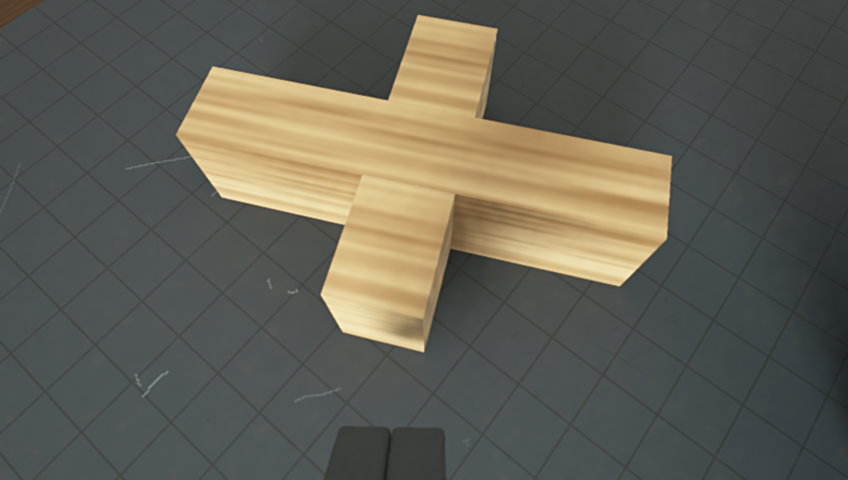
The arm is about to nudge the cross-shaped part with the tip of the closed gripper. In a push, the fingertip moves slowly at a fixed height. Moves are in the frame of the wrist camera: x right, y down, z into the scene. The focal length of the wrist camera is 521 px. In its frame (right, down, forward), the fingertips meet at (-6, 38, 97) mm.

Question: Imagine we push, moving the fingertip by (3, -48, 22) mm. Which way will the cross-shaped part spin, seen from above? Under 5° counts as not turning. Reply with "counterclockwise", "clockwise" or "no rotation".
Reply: no rotation
